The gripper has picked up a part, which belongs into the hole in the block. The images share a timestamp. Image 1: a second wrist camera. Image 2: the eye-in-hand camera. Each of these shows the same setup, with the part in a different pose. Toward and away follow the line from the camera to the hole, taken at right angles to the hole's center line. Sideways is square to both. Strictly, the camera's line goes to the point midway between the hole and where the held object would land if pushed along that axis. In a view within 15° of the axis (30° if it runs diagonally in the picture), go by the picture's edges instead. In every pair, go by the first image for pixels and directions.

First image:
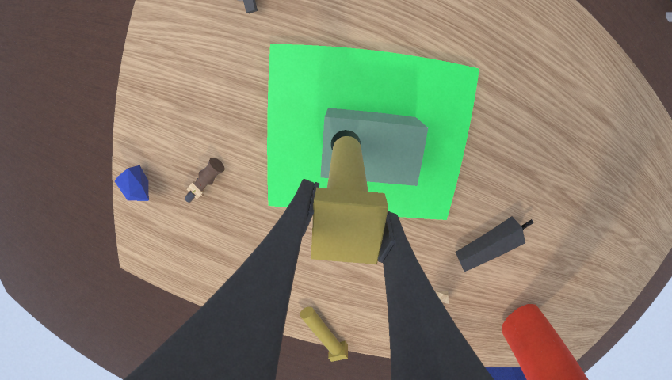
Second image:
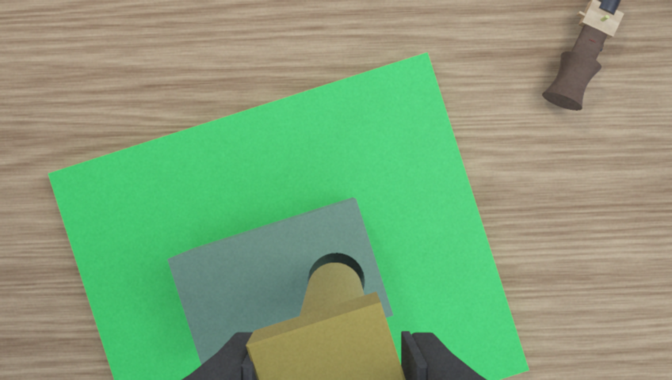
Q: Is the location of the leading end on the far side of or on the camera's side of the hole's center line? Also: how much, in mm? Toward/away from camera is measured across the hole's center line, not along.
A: 0.5 mm to the camera's side

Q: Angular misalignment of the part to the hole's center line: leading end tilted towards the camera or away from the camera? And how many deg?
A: 0 degrees

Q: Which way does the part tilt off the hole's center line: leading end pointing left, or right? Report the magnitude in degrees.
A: 0 degrees
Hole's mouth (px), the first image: (345, 144)
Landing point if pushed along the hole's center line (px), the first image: (346, 143)

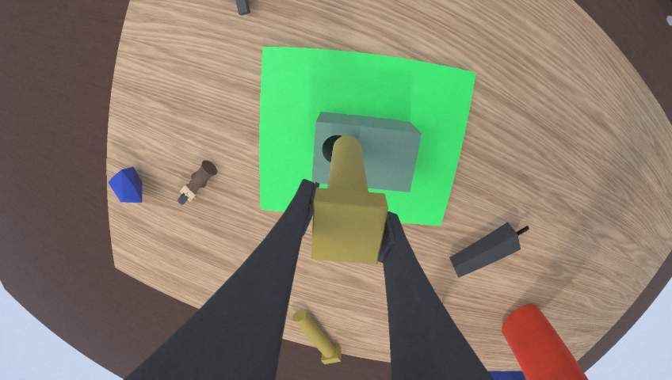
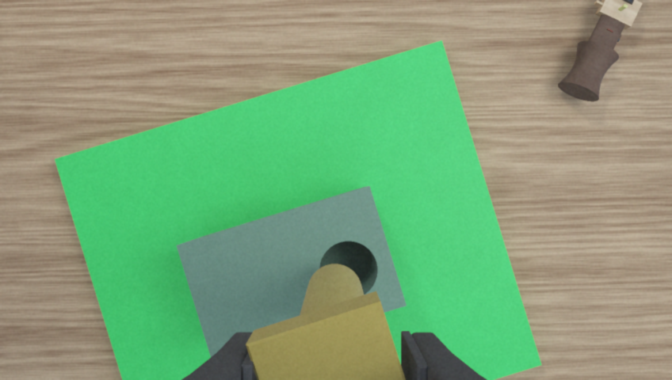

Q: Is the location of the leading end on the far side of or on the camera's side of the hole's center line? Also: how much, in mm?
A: 4.3 mm to the camera's side

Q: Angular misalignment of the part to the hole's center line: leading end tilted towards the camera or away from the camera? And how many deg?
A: 0 degrees

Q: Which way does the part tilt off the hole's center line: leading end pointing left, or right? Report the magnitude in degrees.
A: 0 degrees
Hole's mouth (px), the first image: (337, 149)
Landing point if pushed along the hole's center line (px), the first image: (347, 145)

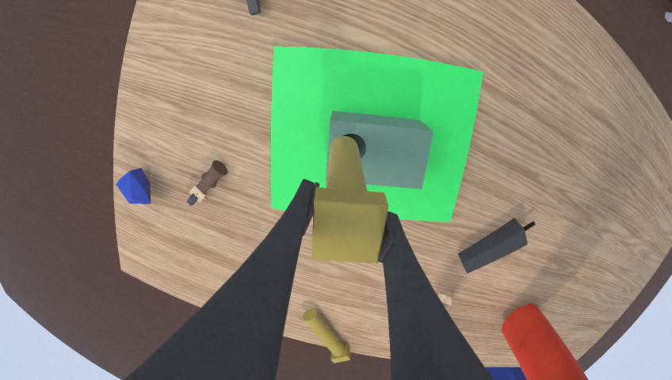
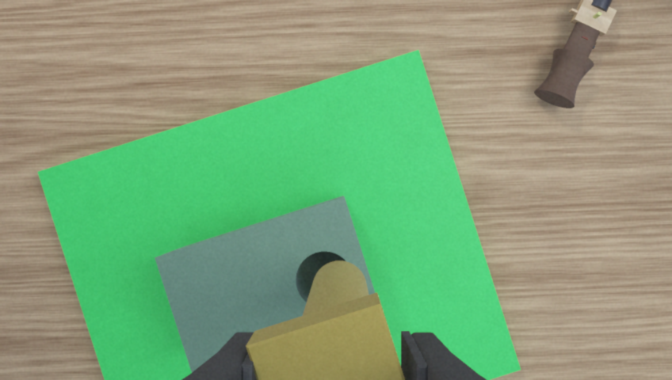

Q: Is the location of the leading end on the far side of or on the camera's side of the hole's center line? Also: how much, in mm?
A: 3.3 mm to the camera's side

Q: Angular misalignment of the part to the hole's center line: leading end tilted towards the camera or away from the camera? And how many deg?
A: 0 degrees

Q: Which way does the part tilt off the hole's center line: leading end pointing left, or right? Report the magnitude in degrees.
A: 1 degree left
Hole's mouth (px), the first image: (351, 148)
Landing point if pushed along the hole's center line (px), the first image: (344, 144)

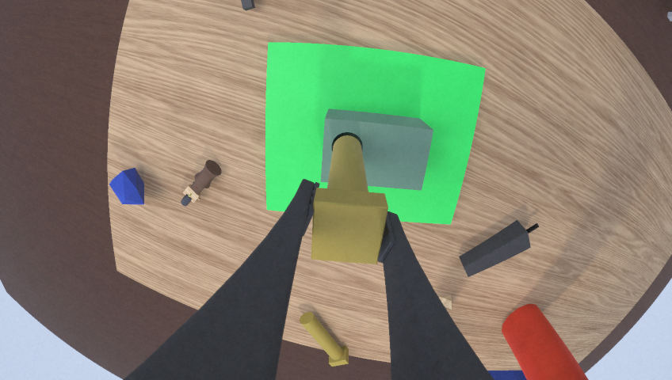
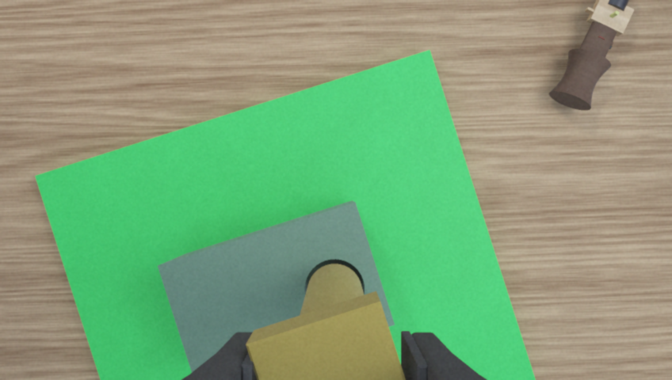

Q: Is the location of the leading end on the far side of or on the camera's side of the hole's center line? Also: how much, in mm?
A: 0.0 mm

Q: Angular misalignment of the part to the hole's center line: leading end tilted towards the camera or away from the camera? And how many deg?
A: 0 degrees

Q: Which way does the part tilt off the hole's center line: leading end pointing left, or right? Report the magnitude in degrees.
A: 0 degrees
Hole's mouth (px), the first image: (347, 147)
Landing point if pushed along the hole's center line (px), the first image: (347, 147)

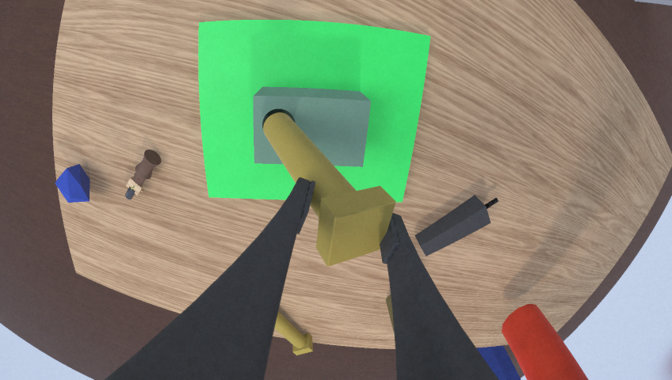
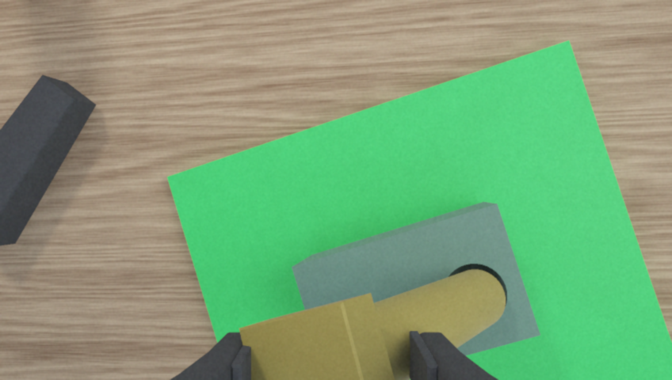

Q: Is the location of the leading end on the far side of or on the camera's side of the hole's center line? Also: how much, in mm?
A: 0.2 mm to the camera's side

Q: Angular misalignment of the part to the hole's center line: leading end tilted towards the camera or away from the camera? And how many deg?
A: 1 degree towards

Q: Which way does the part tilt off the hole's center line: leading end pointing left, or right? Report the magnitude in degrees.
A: 23 degrees left
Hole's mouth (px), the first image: (278, 125)
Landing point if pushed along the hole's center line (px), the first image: (278, 124)

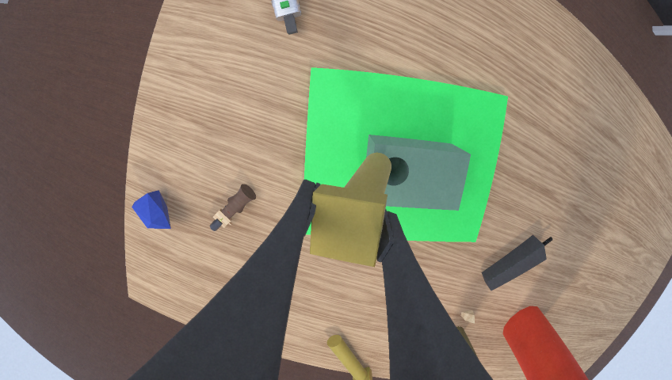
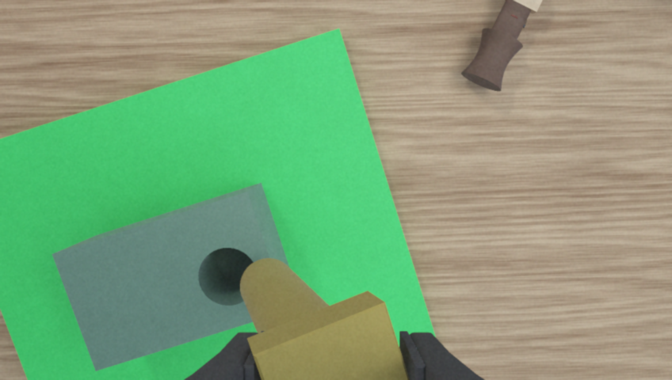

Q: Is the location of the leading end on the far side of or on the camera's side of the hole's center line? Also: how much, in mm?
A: 14.6 mm to the camera's side

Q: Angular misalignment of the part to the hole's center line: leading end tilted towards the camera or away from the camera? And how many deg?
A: 10 degrees away

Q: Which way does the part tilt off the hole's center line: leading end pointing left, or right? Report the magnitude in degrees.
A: 11 degrees right
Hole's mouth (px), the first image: (394, 171)
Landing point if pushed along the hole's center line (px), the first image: (375, 162)
